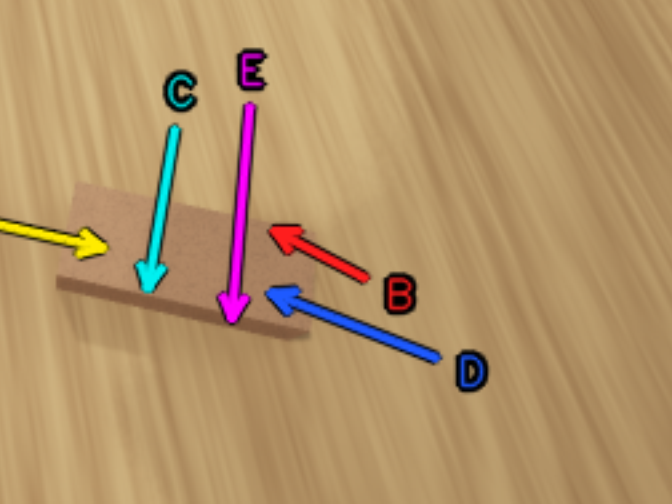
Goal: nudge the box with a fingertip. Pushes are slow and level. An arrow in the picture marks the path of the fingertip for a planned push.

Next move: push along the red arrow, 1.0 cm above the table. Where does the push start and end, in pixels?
From (364, 277) to (274, 230)

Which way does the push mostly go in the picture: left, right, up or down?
left

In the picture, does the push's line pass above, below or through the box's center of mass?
Above it

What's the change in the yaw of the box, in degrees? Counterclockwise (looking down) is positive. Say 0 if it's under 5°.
21
